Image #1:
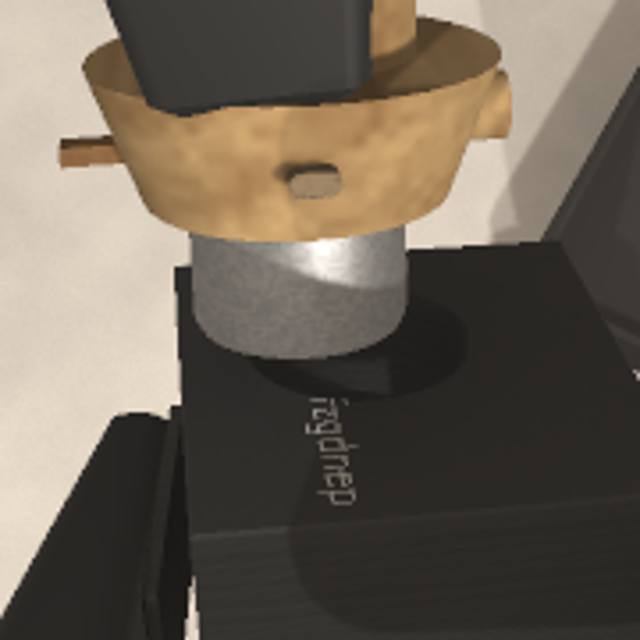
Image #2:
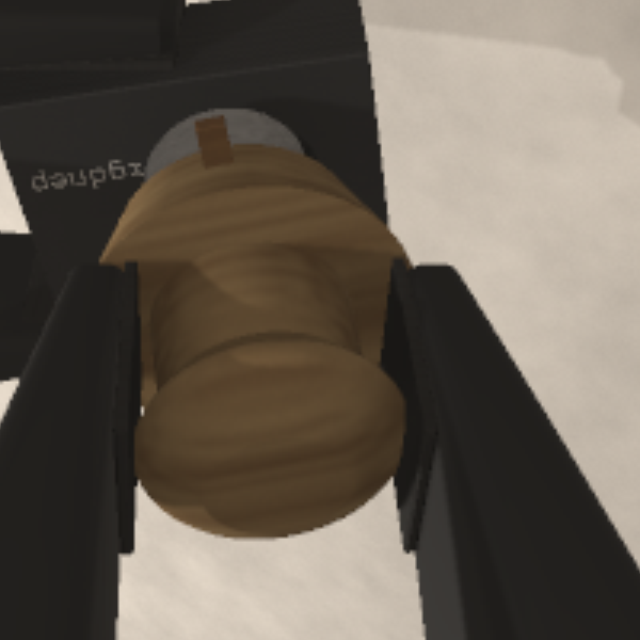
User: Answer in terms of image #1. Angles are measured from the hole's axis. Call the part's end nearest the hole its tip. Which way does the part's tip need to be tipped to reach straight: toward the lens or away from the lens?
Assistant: Away from the lens, by 5°.

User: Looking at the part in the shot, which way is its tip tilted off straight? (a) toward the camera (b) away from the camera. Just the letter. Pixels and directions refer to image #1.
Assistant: a

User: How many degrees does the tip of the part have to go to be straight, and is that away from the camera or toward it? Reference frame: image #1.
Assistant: 5°, away from the camera

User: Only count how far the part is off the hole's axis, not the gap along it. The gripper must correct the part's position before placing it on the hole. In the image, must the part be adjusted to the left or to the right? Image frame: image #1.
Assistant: To the right

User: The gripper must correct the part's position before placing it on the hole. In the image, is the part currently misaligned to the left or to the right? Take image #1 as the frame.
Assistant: To the left

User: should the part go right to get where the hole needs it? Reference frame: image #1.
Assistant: yes

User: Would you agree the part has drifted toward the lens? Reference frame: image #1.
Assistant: Yes

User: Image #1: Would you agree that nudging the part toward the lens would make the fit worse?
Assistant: Yes
